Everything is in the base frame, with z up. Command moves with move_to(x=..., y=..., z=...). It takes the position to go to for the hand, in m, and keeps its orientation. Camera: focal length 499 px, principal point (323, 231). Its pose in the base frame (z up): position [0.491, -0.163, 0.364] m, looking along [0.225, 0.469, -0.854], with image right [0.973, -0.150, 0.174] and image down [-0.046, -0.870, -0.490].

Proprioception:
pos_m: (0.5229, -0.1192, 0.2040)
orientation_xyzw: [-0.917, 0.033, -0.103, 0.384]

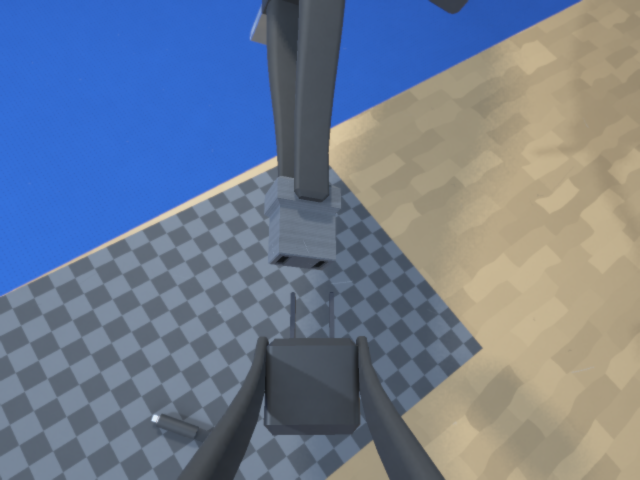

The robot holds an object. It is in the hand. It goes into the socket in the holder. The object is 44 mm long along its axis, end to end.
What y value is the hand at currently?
-0.1192
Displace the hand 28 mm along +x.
move_to(x=0.5509, y=-0.1192, z=0.2040)
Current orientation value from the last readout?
[-0.917, 0.033, -0.103, 0.384]
